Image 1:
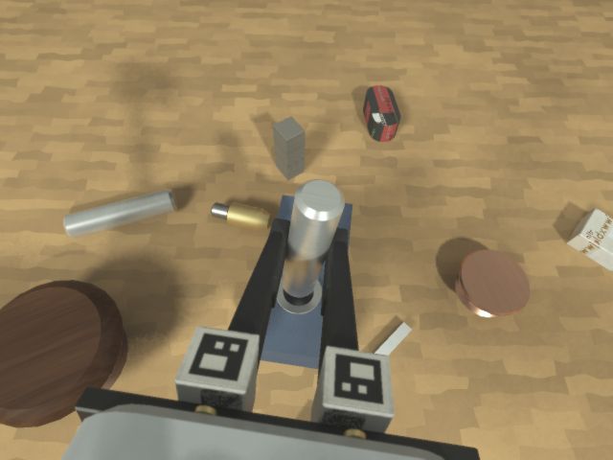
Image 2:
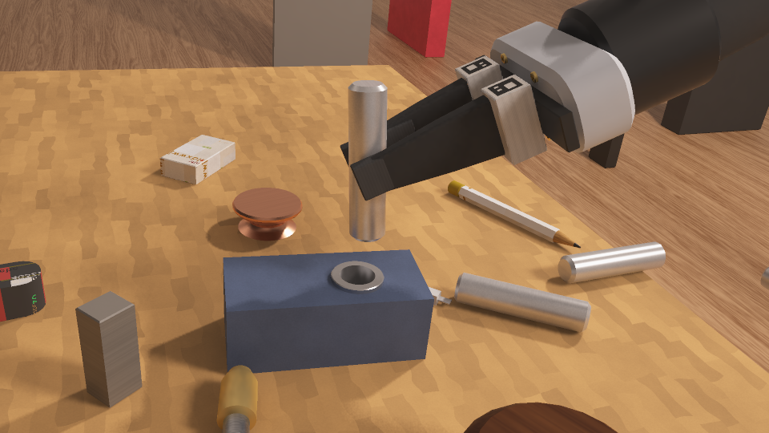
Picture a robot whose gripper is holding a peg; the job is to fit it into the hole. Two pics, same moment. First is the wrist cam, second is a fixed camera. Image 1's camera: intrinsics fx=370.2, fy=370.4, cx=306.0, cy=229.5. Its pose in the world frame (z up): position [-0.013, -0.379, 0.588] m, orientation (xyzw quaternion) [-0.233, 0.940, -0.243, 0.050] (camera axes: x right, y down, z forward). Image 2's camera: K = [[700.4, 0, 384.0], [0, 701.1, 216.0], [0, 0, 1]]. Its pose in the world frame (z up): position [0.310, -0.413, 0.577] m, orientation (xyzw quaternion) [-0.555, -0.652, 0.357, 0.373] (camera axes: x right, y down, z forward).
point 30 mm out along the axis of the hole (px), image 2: (362, 221)
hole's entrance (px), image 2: (357, 274)
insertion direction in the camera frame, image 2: [-0.09, 0.88, 0.47]
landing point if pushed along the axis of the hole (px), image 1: (298, 296)
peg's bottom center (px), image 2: (367, 236)
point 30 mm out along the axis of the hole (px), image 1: (298, 270)
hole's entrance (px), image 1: (298, 290)
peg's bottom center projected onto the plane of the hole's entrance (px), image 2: (363, 274)
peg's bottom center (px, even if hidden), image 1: (298, 282)
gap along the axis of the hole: 22 mm
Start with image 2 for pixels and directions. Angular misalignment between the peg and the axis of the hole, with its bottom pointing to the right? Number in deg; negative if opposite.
5
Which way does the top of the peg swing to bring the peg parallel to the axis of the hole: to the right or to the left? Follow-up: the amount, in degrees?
5° right
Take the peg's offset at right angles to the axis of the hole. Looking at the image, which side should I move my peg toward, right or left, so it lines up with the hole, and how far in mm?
Left, 3 mm
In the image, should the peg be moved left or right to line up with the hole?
Left
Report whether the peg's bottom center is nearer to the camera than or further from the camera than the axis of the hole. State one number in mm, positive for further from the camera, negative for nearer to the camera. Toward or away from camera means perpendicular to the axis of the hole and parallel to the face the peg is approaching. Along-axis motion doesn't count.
1
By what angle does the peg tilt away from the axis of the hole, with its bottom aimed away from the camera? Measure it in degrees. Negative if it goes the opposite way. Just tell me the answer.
-4
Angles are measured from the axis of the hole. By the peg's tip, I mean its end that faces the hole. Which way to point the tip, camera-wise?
Away from the camera.
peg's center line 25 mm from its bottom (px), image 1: (304, 260)
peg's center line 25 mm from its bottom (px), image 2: (367, 187)
